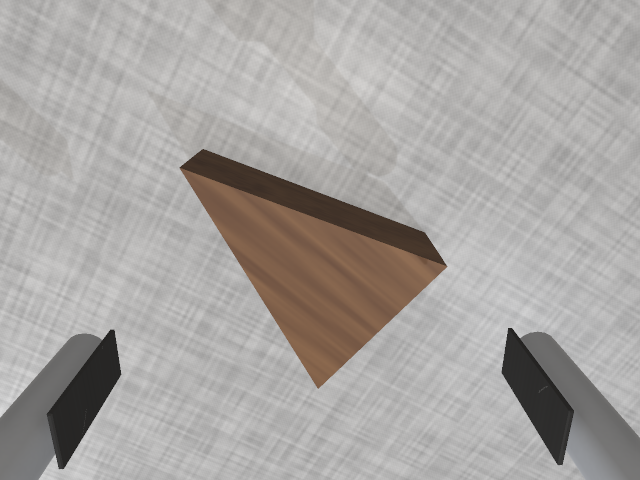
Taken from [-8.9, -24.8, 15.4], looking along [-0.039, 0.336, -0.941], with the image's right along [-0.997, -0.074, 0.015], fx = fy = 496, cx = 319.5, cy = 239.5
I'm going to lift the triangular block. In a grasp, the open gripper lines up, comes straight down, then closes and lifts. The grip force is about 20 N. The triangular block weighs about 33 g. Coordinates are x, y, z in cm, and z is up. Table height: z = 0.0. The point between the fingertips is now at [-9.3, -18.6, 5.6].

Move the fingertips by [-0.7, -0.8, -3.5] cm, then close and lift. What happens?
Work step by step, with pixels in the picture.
Open fingertips: [185, 263] and [489, 263]
Their height above the table: 2.1 cm
Way in: clear.
The fingers overlap it by 0.8 cm from their tips.
Width at the pads: 5.7 cm
Once gripped, the pads press on it about 15° from head-on.
Weight: about 33 g
Center of mass: [317, 260], 0.7 cm horizontally from the middle of where it's gripped
The pads can hold that.
Answer: It's held firmly, and lifts cleanly.

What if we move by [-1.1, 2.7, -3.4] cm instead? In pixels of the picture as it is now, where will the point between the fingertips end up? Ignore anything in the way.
[342, 369]

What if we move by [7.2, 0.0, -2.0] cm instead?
[36, 292]
